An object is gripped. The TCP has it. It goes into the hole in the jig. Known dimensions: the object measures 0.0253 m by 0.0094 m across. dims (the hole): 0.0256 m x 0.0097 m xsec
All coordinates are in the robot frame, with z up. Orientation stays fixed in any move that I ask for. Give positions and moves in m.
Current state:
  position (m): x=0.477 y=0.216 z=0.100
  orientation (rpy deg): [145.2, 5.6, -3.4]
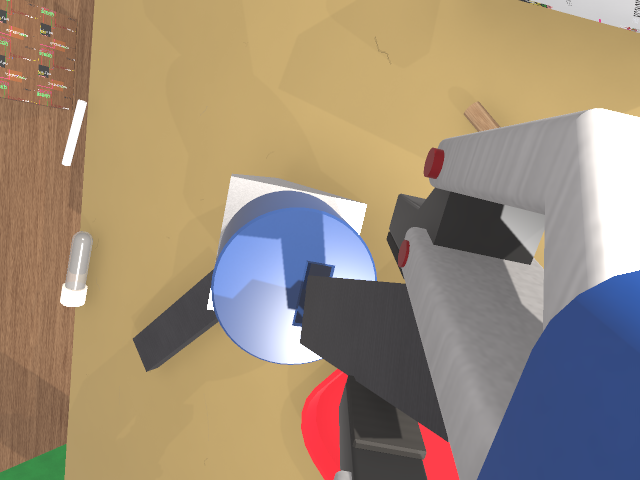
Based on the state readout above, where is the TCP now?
x=0.477 y=0.216 z=0.100
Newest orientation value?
[145.2, 5.6, -3.4]
